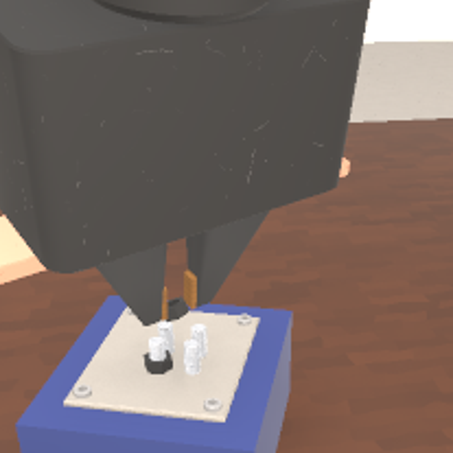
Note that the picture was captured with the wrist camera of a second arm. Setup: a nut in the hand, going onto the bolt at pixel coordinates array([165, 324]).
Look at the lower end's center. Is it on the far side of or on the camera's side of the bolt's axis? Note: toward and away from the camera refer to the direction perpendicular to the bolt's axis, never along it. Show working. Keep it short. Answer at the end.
Lower end at [176, 315], bolt at [165, 324]
Gap along the axis ≈ 6.4 mm
Pushed straight on, it lands at [177, 330]
Its miss has a component of 6.2 px towards the camera
Scale that way ≈ 1.32 px/mm
Offset = 6.2 / 1.32 = 4.7 mm
Answer: Camera's side

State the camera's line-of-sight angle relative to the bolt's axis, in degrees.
60°

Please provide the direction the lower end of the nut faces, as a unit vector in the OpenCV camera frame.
[0.35, 0.85, 0.39]
